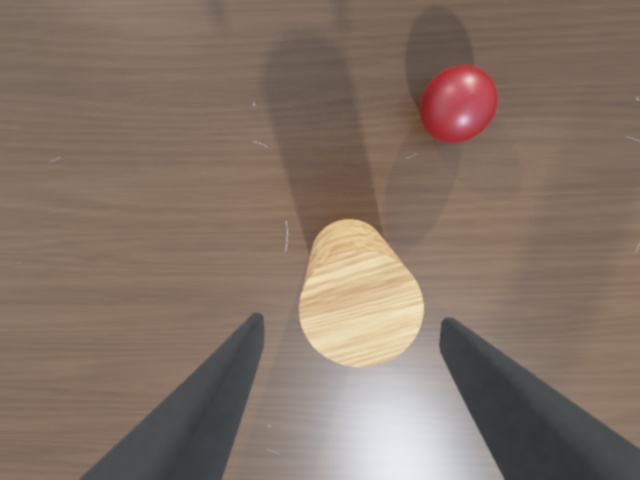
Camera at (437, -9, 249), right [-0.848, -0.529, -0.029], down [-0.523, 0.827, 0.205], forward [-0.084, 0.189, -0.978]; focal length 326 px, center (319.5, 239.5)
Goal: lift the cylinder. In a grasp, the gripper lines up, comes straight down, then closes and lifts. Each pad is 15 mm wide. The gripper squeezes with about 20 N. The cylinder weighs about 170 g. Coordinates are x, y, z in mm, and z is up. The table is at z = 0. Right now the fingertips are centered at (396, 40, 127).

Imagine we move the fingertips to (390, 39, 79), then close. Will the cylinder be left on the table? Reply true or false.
false

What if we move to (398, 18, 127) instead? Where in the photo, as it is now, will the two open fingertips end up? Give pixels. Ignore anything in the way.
(287, 282) and (469, 286)

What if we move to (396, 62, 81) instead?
(260, 319) and (388, 323)

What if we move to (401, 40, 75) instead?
(274, 281) and (401, 284)

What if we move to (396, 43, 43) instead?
(287, 272) and (395, 274)

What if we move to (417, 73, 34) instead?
(240, 287) and (342, 290)

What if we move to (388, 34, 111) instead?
(293, 309) and (451, 313)

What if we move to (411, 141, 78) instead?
(175, 406) and (292, 410)

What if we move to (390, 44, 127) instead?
(272, 343) and (446, 347)
